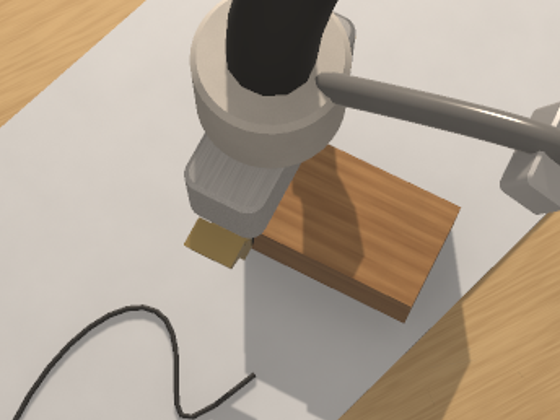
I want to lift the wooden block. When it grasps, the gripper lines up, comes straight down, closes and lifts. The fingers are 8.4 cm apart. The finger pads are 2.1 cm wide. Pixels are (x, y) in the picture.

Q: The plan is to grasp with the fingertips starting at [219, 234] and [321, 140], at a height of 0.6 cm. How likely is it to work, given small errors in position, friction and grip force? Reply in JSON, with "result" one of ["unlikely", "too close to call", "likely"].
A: {"result": "unlikely"}
